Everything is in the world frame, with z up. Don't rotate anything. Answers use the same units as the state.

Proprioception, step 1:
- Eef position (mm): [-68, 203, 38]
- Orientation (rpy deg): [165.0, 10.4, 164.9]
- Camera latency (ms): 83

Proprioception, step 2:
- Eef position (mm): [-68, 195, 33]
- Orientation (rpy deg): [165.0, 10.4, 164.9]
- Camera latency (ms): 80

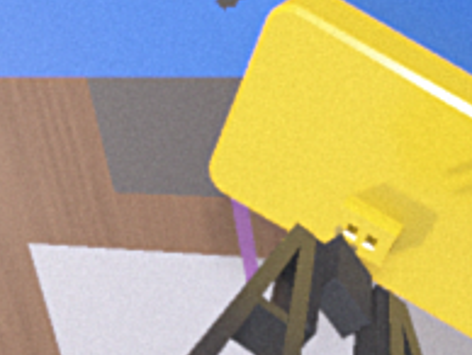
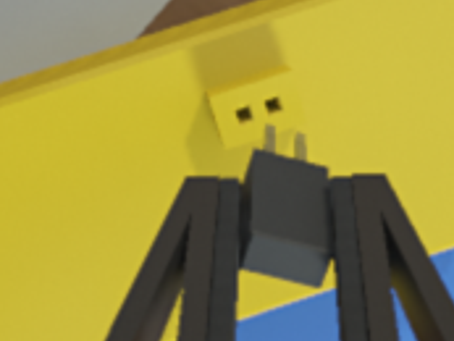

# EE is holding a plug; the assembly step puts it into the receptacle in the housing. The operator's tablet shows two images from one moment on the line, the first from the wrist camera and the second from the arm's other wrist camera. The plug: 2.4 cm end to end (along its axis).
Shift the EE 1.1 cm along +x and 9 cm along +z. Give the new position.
[-57, 195, 123]

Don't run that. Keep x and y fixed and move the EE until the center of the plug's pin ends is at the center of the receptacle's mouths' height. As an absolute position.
[-68, 195, 28]

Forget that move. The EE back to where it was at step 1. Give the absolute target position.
[-68, 203, 38]
